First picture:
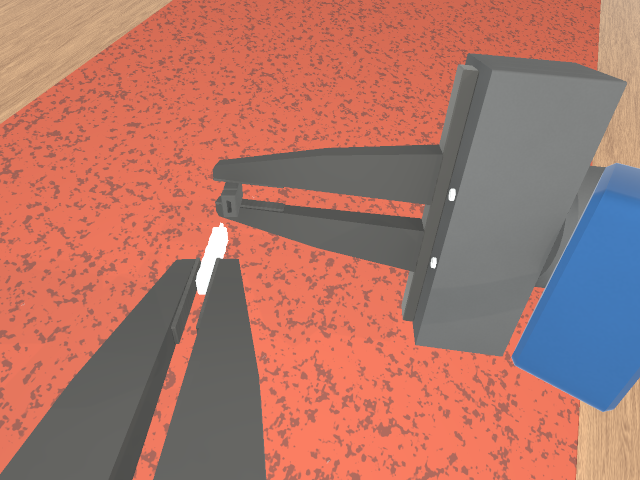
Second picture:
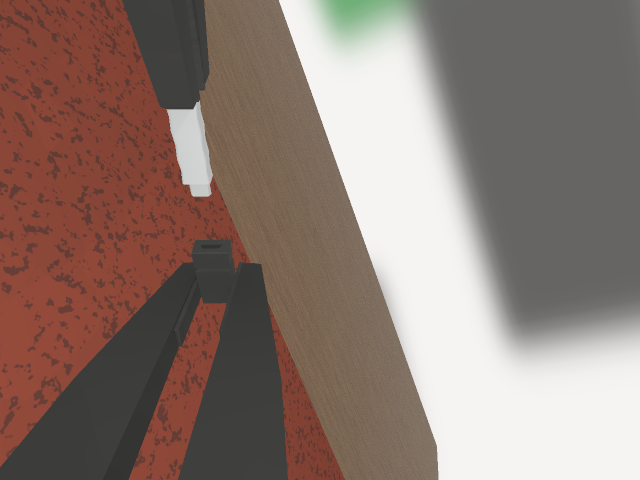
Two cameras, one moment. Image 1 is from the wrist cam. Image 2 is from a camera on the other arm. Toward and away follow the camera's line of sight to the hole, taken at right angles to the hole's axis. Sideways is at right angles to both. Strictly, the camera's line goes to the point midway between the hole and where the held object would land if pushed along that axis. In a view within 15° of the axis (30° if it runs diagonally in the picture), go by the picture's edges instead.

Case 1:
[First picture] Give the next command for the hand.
It's lined up and straight, so guide it straight in.
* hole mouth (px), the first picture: (229,207)
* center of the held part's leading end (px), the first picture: (222,228)
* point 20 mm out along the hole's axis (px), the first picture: (221,230)
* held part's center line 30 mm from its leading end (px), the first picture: (208,273)
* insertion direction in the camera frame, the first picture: [-0.05, -0.53, 0.84]
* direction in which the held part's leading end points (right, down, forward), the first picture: [-0.05, -0.53, 0.84]
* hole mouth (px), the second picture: (211,245)
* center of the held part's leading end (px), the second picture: (201,195)
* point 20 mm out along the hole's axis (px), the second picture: (200,189)
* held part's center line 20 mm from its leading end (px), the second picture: (187,124)
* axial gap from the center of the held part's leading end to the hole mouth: 0.0182 m
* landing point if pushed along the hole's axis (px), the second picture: (211,245)
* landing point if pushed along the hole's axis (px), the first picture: (229,207)
